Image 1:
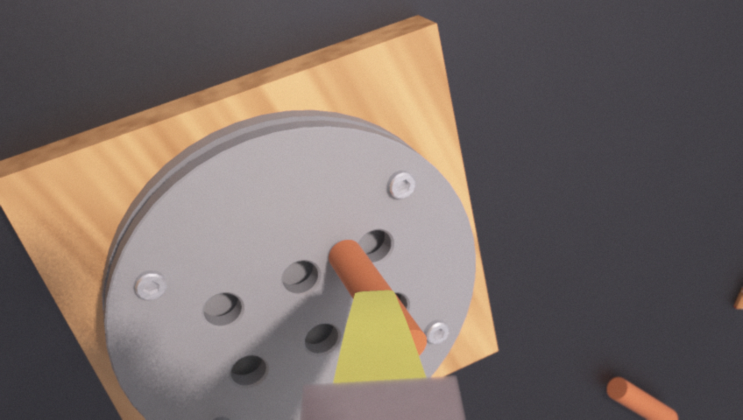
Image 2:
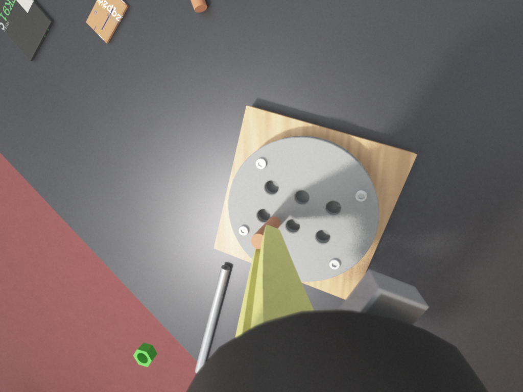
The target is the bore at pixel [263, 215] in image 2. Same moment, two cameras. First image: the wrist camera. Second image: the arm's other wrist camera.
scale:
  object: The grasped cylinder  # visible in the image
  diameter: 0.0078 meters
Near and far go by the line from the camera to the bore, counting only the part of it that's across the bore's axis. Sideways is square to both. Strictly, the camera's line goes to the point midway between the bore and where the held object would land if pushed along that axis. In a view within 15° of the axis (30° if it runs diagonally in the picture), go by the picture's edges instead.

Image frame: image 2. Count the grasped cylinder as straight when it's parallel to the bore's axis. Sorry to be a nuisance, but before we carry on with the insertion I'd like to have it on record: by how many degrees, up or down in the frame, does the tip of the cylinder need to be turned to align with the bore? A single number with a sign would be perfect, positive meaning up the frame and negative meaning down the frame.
+4.5°
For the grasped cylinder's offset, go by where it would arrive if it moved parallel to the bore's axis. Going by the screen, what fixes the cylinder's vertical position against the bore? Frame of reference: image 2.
Bring it higher
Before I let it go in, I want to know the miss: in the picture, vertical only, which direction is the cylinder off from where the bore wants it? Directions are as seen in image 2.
Down
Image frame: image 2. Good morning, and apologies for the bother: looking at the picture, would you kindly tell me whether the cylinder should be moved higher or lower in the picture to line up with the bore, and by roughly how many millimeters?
Higher, by 4 mm
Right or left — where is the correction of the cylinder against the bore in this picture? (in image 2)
Left
